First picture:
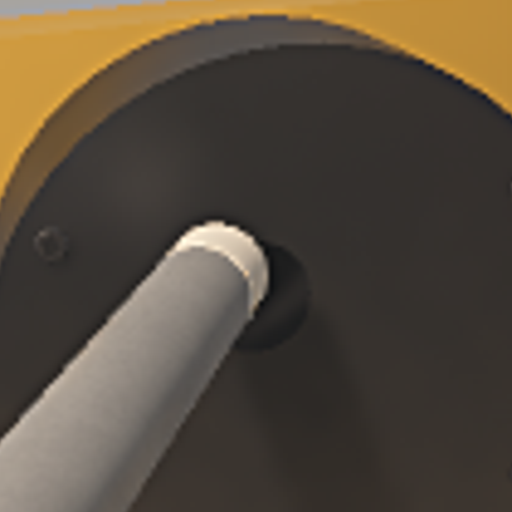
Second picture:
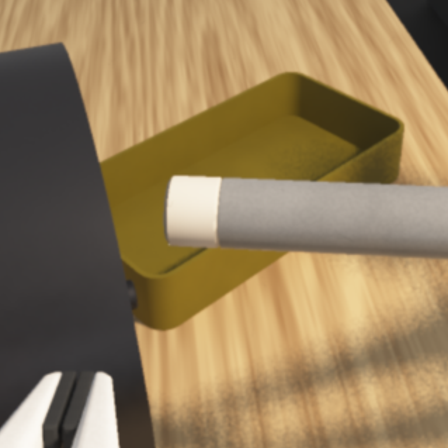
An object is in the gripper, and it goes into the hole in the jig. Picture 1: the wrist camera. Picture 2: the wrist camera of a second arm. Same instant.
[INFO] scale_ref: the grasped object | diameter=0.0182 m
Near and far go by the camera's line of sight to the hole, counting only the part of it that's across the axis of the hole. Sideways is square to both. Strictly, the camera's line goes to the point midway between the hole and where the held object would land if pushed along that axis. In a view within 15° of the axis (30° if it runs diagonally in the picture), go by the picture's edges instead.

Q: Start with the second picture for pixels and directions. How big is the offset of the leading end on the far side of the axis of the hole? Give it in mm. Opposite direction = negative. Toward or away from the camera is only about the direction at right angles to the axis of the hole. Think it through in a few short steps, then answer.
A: The second picture: leading end at (169, 210), hole at (102, 240)
The first picture: leading end at (220, 270), hole at (254, 297)
Let g be the gap along the axis, d the offset away from the second picture's camera, and s the offset downward in the second picture
s ≈ -3.8 mm
In the second picture it looks 18.4 mm out along the axis: 1.0 g - 0.06 d = 18.4
In the first picture it looks -7.5 mm out along the axis: 0.37 g + 0.84 d + 0.39 s = -7.5
Solving: g = 17.5 mm, d = -14.9 mm
=> -14.9
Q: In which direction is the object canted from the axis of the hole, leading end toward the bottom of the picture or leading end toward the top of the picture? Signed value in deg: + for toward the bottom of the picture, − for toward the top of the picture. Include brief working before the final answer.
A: Leading end at (169, 210)
50 mm back along its center line: (363, 219)
If it were straight, that would be at (344, 171)
The difference has a component of 49.1 px toward the bottom of the picture
At about 3.79 px/mm, that's 49.1 / 3.79 = 13.0 mm
Its rear end leans asin(13.0 / 50) = 15° that way, so its leading end points toward the top of the picture
=> -15
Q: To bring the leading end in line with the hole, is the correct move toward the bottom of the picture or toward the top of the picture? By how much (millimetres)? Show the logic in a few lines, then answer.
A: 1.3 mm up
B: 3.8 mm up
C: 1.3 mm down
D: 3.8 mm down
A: Leading end at (169, 210), hole at (102, 240)
Gap along the axis ≈ 17.5 mm
Pushed straight in, it lands at (103, 225)
Its miss has a component of 14.5 px toward the top of the picture
Scale that way ≈ 3.78 px/mm
Offset = 14.5 / 3.78 = 3.8 mm
=> D
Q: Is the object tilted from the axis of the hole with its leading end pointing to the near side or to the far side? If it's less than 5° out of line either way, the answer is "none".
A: far side
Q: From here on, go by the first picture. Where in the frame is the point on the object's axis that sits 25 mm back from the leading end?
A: (184, 318)
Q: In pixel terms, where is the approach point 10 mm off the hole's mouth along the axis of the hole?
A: (264, 314)
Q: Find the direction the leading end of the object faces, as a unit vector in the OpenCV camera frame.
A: [0.29, -0.32, 0.90]
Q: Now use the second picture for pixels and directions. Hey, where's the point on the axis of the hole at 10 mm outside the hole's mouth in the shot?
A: (138, 232)
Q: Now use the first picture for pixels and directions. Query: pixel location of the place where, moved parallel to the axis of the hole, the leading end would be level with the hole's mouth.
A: (205, 243)
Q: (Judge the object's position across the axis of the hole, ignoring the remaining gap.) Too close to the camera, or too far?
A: Too close.
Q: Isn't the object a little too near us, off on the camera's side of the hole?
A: Yes
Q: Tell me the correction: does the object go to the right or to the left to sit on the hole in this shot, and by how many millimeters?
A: To the right, 3.0 millimeters
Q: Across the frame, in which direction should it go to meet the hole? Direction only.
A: right
